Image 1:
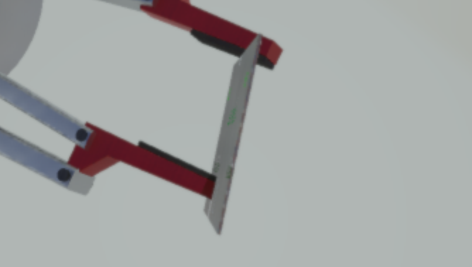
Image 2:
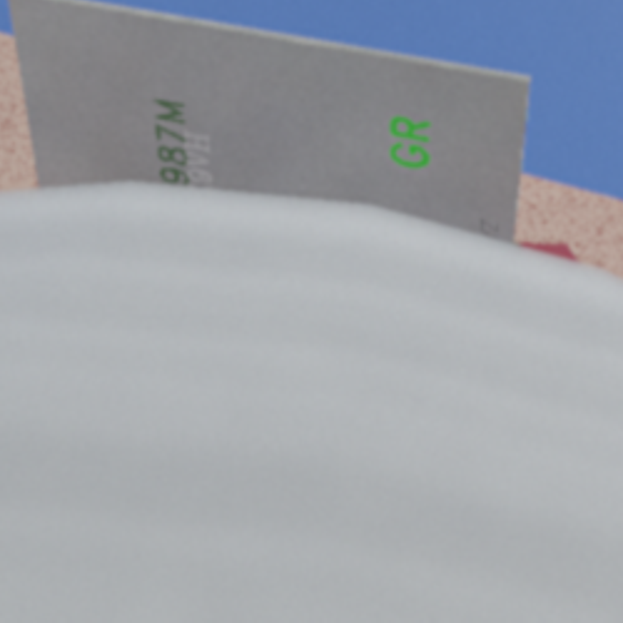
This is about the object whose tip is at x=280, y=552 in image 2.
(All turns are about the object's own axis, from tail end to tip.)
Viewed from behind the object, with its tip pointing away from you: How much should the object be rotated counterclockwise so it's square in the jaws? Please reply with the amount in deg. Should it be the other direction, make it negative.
14
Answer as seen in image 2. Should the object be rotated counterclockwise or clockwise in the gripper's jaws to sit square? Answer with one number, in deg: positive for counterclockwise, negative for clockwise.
14
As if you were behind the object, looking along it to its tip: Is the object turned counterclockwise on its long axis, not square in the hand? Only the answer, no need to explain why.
No
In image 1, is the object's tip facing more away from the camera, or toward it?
Toward
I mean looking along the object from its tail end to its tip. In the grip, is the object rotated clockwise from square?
Yes
